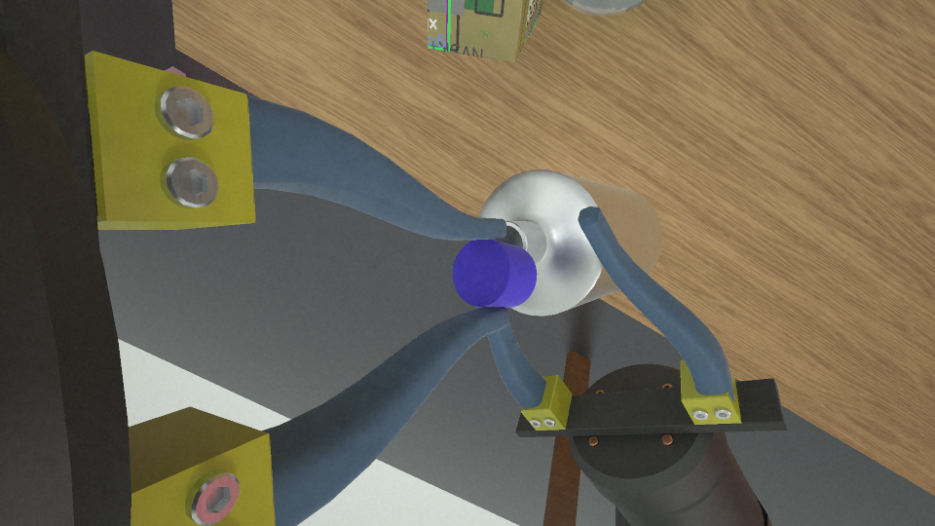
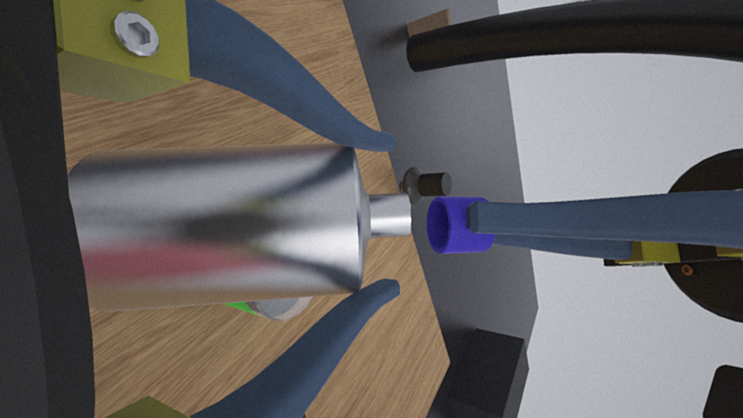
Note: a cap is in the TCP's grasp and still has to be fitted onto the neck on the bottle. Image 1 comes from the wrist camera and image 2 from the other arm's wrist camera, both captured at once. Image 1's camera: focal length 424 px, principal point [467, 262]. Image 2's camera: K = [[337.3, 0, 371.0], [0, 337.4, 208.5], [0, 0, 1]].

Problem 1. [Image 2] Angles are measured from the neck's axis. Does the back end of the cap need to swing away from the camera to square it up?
No
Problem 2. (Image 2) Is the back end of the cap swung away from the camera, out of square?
Yes
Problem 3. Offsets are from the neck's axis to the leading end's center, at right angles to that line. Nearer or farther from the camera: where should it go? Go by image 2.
farther
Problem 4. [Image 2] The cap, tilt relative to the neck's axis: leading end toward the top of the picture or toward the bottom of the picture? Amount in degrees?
Up, 2 degrees
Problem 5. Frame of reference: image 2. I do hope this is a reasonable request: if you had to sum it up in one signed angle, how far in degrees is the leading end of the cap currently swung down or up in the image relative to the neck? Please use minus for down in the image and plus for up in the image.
+2°
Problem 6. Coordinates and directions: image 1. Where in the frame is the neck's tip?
[505, 245]
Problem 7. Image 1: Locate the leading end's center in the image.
[509, 276]
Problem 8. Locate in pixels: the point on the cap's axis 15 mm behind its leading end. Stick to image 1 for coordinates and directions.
[484, 272]
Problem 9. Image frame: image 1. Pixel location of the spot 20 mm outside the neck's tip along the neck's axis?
[473, 247]
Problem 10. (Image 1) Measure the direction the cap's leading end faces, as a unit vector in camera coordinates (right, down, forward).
[0.59, 0.10, 0.80]
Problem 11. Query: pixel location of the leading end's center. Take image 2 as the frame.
[437, 225]
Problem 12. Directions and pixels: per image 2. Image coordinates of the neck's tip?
[407, 214]
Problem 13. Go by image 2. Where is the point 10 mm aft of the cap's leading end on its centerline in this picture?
[461, 224]
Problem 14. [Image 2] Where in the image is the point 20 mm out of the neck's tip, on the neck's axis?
[454, 211]
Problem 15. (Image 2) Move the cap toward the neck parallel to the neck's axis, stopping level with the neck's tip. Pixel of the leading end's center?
[413, 226]
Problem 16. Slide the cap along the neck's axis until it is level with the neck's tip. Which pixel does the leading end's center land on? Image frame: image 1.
[522, 273]
